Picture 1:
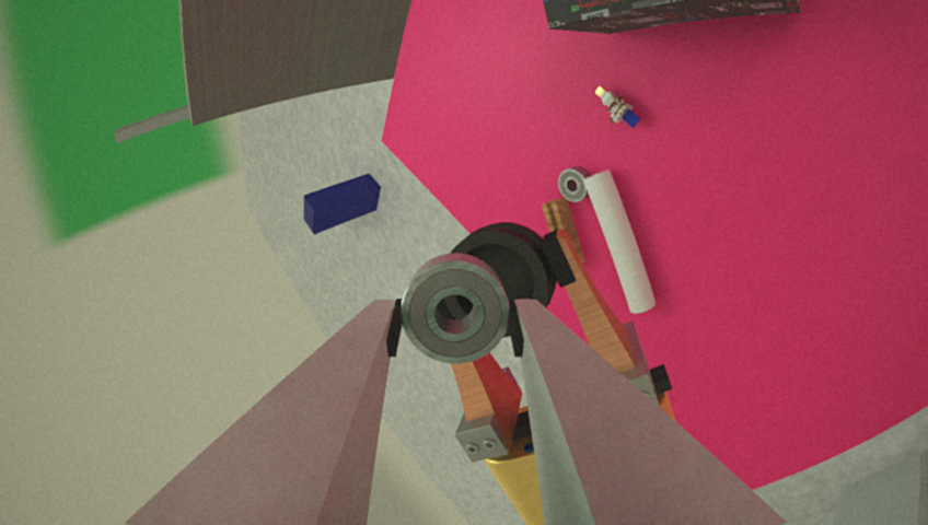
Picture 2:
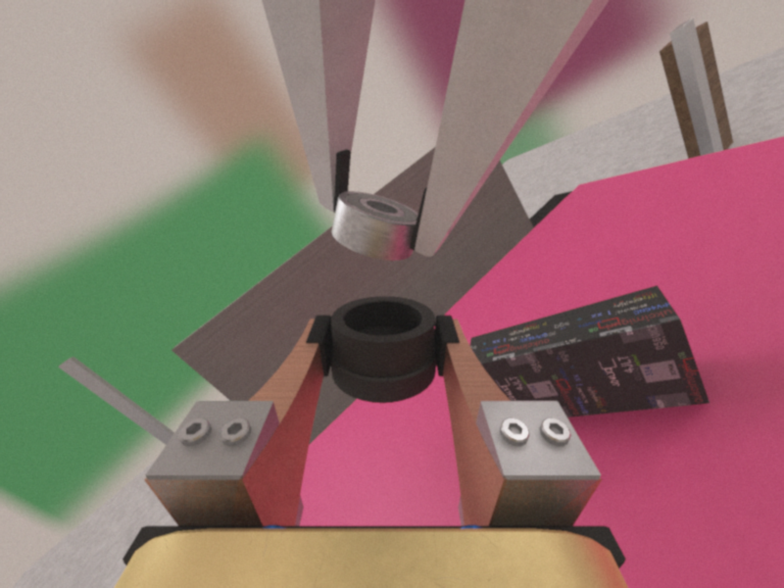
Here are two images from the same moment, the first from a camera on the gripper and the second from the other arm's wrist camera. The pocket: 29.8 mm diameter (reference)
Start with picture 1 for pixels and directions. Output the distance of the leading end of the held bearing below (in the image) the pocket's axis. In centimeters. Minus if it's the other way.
-0.13

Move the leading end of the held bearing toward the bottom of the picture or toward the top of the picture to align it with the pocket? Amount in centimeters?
down, 0.13 cm

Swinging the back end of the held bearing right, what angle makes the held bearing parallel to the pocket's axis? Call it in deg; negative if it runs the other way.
-19

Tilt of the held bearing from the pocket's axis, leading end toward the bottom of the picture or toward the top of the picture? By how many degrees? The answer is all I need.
0°

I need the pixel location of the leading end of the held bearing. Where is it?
(455,301)

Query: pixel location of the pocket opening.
(492,286)

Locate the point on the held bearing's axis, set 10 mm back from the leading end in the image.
(455,311)

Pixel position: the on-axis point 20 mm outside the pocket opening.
(477,300)

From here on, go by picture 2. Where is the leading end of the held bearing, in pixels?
(372,240)

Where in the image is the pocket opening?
(383,315)

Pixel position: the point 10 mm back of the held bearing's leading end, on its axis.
(380,213)

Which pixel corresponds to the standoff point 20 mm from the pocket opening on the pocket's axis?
(382,265)

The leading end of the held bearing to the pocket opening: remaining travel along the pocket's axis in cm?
2.83 cm

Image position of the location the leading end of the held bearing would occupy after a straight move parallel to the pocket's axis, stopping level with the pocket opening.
(374,312)

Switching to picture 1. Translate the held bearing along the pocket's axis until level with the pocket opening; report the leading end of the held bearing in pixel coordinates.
(480,281)

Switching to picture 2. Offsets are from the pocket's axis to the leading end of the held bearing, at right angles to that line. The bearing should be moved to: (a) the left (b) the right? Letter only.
b

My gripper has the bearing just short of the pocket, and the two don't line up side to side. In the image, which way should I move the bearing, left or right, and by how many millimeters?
Right, 3.4 mm
